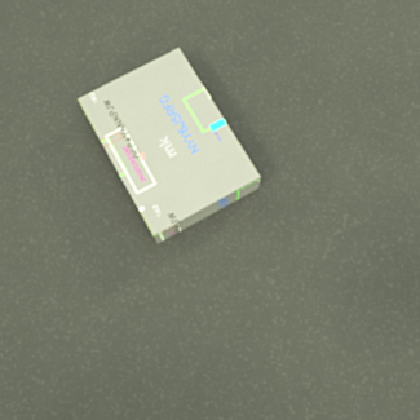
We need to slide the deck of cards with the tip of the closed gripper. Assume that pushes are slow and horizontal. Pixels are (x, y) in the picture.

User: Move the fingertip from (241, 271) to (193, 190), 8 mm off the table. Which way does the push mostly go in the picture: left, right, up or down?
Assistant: up

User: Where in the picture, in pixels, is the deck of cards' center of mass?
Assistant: (168, 143)

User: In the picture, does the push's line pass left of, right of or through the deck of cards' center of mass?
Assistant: Through it

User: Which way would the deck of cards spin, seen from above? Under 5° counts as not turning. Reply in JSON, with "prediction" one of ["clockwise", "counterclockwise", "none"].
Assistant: {"prediction": "none"}
